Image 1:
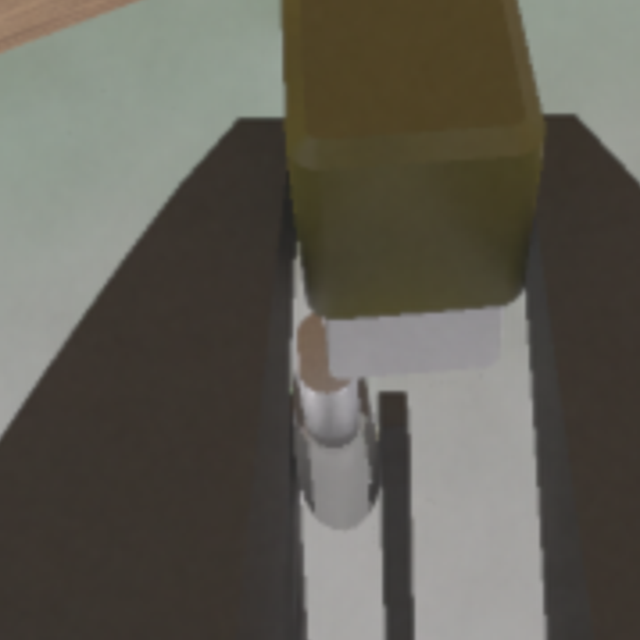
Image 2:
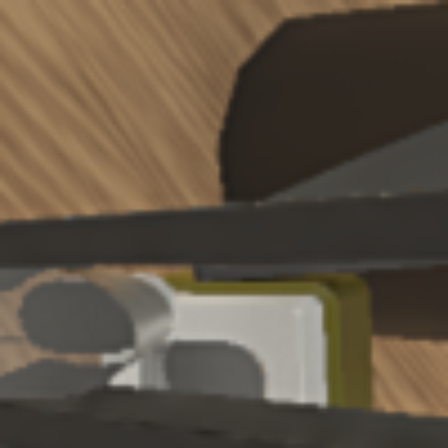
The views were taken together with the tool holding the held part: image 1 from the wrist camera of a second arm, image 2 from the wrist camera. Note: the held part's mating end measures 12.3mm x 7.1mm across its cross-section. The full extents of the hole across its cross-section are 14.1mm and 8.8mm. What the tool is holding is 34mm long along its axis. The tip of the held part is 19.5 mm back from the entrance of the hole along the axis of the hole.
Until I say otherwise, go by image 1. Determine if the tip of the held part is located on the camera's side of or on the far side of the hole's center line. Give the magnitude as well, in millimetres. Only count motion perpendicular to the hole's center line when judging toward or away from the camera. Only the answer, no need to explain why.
Far side, 2.9 mm
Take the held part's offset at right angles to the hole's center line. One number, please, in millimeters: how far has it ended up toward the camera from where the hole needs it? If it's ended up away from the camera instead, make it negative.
-2.9 mm
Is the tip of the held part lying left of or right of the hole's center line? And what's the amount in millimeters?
Left, 9.5 mm
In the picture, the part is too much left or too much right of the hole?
Too much left
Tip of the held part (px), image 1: [325, 351]
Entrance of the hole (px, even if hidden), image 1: [405, 283]
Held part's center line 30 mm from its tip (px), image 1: [337, 451]
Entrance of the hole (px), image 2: [199, 379]
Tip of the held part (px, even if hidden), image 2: [121, 307]
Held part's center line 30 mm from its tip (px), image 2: [31, 329]
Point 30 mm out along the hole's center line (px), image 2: [127, 410]
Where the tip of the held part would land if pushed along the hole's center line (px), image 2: [167, 295]
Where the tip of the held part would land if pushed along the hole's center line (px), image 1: [315, 265]
